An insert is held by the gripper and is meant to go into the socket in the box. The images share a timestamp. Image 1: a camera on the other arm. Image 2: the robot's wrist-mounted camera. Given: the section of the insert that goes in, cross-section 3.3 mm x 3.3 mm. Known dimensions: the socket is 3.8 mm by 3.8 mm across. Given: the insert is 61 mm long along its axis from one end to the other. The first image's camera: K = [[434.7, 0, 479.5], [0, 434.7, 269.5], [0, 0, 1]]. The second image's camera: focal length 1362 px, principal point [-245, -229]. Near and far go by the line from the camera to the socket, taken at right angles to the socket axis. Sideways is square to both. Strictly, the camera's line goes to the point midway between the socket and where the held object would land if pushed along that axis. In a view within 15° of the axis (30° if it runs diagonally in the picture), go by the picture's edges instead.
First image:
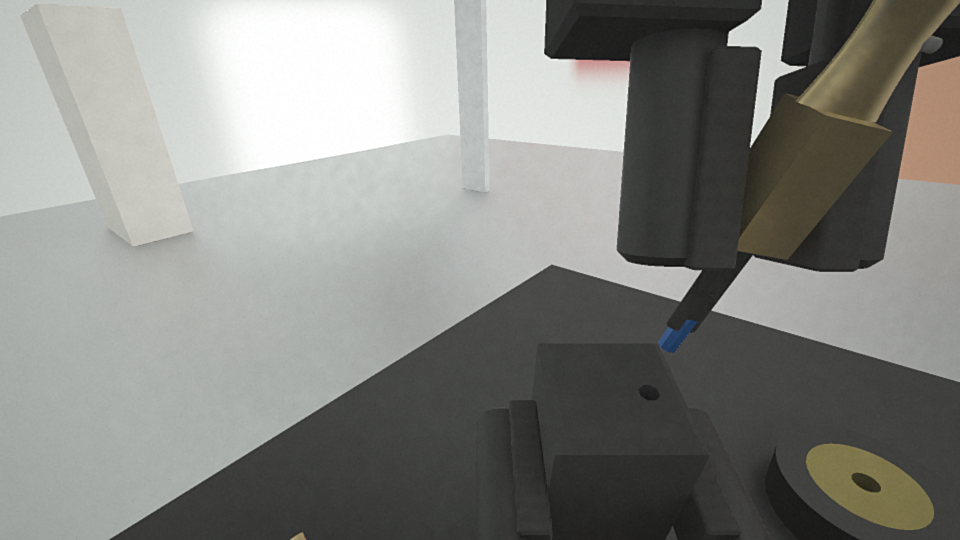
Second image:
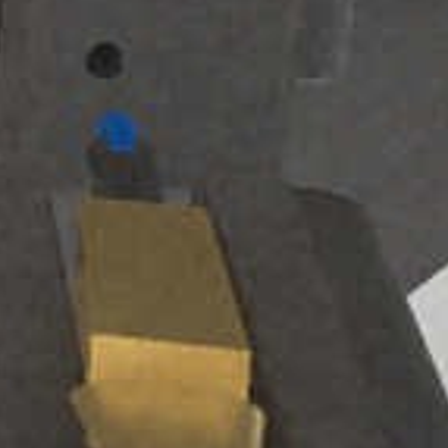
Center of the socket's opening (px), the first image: [648, 392]
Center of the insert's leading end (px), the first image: [667, 345]
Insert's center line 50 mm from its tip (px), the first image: [876, 55]
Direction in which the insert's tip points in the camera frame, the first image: [-0.21, 0.77, 0.61]
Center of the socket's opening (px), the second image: [104, 61]
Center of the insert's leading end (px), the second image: [116, 128]
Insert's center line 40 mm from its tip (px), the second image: [160, 374]
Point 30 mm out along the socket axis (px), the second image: [211, 218]
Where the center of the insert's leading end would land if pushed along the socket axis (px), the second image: [86, 80]
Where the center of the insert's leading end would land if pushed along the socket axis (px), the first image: [654, 384]
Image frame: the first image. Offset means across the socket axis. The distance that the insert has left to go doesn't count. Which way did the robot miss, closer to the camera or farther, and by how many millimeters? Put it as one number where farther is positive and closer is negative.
+2.6 mm
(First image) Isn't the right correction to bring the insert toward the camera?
Yes
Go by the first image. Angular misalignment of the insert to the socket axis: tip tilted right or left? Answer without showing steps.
Left
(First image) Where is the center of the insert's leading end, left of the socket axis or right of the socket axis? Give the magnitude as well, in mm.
Right, 0.4 mm
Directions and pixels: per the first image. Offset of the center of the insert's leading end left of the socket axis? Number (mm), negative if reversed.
-0.4
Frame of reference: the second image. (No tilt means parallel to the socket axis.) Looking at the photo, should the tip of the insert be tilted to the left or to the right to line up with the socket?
To the left.
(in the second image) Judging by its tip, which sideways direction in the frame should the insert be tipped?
Left
